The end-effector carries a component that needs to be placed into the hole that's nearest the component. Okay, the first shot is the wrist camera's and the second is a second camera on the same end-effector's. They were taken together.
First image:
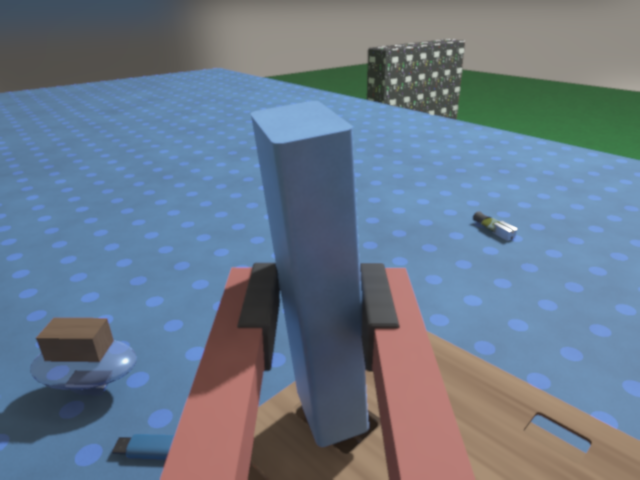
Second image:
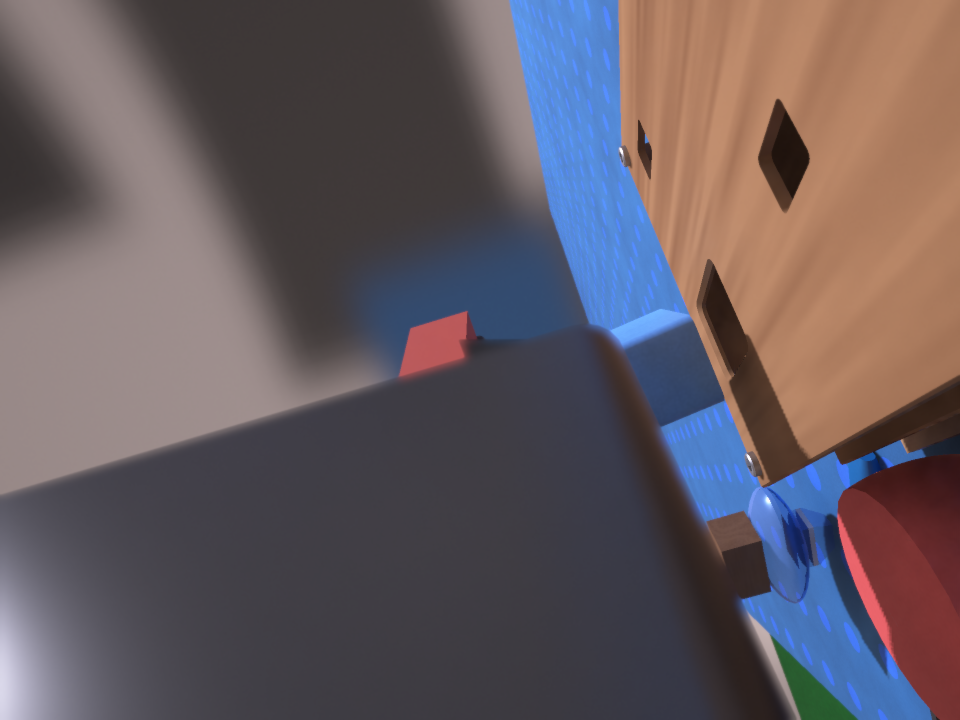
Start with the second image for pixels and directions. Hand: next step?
Swing the component's tail end 5.3 degrees toward the top of the picture, pivoting on its tip. Turn it 26.4 degrees counterclockwise, as seen from its tail end. Shift the component 4 mm toward the top of the picture and 3 mm to the far side. Then guide it straight in.
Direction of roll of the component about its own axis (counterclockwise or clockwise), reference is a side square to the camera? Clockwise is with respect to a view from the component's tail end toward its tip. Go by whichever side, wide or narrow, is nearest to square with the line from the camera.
Clockwise
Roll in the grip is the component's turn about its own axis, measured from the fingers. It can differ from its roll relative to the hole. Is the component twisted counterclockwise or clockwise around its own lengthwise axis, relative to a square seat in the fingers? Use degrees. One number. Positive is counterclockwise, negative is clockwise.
+18.6
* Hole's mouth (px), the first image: (336, 415)
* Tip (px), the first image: (331, 408)
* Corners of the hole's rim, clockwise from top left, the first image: (292, 410), (327, 383), (381, 421), (346, 454)
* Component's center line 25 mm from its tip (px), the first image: (325, 359)
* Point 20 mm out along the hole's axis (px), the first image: (335, 376)
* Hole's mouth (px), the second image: (719, 324)
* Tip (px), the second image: (689, 351)
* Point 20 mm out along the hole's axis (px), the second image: (632, 352)
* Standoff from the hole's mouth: 9 mm
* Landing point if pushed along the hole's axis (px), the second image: (727, 339)
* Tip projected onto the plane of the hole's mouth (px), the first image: (331, 424)
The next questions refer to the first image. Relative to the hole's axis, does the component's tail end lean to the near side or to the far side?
Near side
